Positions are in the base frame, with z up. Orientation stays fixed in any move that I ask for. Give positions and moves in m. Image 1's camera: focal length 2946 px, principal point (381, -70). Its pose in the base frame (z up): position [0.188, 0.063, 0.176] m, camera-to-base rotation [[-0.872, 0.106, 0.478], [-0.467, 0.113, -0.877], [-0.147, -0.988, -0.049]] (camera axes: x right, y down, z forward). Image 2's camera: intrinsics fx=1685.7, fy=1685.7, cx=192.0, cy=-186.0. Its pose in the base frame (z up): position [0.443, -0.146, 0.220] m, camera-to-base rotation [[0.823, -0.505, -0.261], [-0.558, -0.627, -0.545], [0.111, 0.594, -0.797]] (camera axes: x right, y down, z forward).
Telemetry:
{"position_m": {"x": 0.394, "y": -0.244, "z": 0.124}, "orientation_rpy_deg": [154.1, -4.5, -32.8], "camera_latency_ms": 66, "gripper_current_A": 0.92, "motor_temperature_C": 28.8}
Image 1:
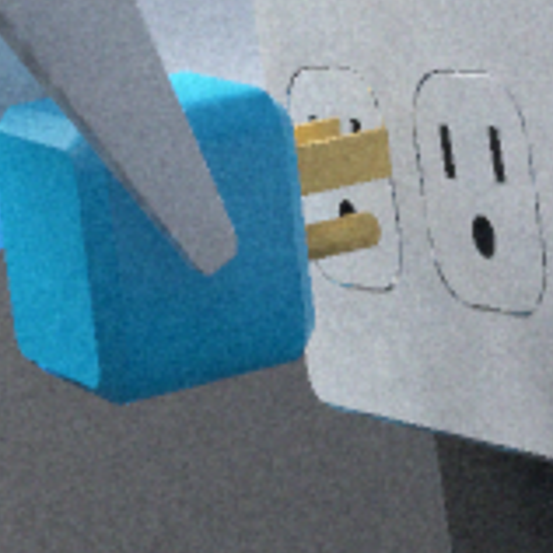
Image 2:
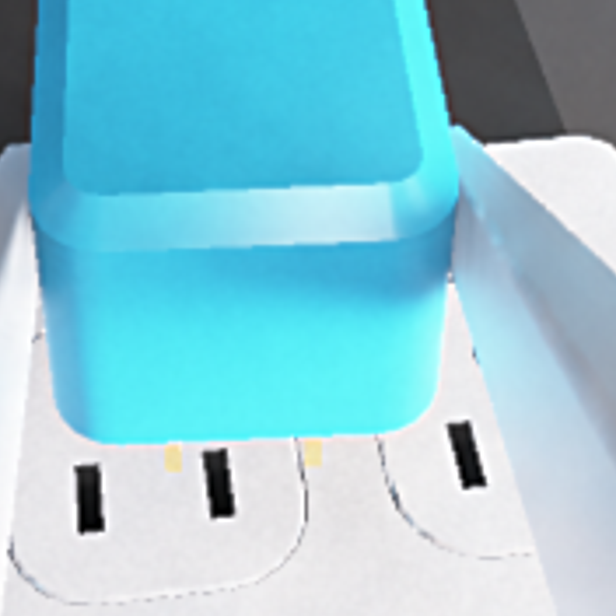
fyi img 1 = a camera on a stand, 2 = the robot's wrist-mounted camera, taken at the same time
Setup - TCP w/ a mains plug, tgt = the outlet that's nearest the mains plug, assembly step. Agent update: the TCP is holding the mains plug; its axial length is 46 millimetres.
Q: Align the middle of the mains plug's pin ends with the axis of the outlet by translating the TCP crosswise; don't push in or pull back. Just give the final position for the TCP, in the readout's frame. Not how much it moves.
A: {"x": 0.387, "y": -0.239, "z": 0.121}
